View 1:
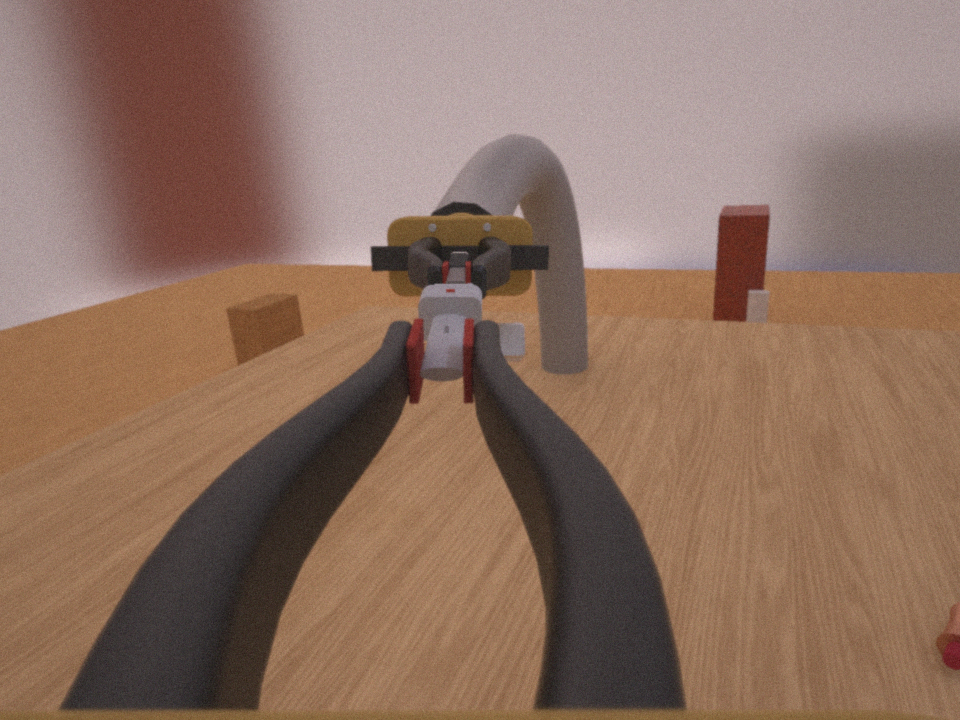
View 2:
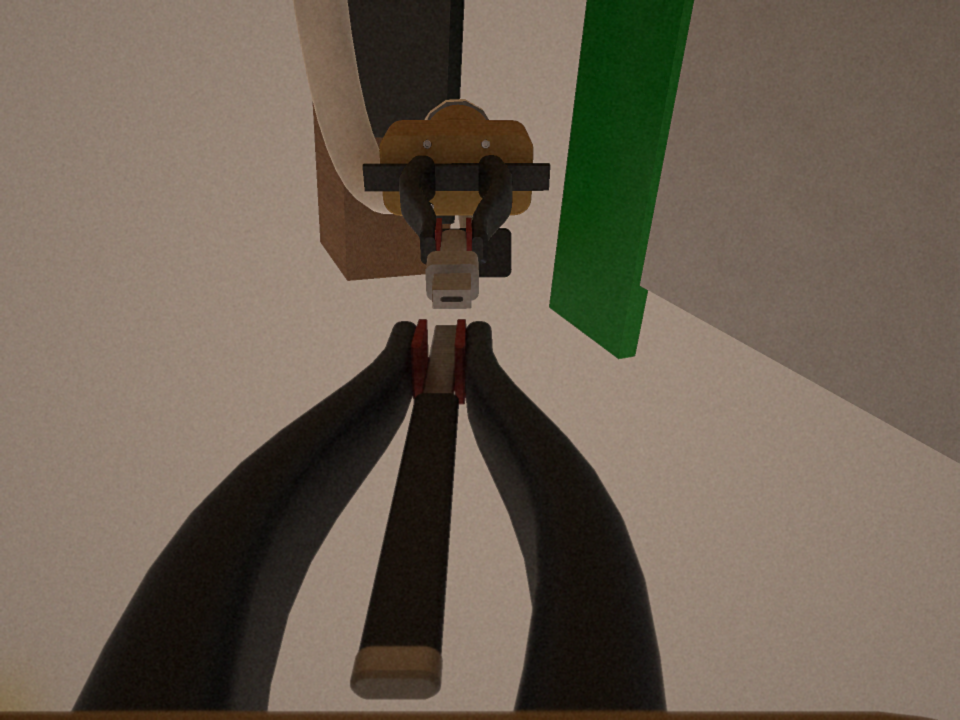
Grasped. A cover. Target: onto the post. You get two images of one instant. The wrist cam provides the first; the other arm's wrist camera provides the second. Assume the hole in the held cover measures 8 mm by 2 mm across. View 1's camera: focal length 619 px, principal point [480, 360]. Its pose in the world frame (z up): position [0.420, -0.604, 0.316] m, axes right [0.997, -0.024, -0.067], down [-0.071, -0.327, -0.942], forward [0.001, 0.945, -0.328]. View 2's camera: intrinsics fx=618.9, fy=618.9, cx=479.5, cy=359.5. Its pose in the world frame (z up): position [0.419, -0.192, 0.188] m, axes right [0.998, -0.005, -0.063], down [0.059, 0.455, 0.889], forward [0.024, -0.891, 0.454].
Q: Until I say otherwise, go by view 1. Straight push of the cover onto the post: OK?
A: No. Swing the cover's back end 7.9° toward the top of the picture, pivoting on its leading end. Then guide it straight on.

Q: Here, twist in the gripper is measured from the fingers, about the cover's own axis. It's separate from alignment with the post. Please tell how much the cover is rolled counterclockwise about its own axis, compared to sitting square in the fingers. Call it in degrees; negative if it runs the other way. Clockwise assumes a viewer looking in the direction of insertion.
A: 0.0

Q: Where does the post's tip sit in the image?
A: [455, 283]

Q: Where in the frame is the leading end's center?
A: [454, 294]

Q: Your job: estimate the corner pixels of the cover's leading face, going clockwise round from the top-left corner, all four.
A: [434, 283], [473, 283], [473, 304], [434, 304]

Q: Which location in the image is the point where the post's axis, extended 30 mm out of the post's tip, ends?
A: [453, 294]

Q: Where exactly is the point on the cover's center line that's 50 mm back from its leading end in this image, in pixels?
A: [446, 345]

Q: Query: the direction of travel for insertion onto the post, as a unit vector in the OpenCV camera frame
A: [-0.02, -0.25, 0.97]

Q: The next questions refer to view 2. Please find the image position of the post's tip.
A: [447, 327]

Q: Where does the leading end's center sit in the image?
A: [451, 299]

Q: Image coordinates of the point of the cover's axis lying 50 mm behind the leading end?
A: [453, 248]

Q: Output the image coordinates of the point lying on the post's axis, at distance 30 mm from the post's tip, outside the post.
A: [451, 298]

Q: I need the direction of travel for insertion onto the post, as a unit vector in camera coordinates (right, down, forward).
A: [0.00, 0.38, -0.92]

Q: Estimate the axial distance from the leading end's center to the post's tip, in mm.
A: 29.4 mm

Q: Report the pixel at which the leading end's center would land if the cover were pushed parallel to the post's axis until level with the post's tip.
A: [447, 327]

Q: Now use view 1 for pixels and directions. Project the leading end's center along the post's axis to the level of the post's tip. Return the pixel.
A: [455, 283]

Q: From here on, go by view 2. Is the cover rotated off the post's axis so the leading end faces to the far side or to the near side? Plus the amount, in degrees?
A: far side, 7.6°

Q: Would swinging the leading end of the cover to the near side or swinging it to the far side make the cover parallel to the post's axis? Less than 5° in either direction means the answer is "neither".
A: near side
